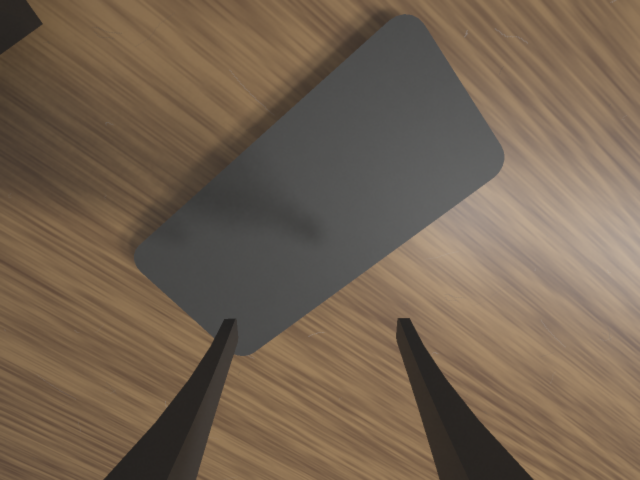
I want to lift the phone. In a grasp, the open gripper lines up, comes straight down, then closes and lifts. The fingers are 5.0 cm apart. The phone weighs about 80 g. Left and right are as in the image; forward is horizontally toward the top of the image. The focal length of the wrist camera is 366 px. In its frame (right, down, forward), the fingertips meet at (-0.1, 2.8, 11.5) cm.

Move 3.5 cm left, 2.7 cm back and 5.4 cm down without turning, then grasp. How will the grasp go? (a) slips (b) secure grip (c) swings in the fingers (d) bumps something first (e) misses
d
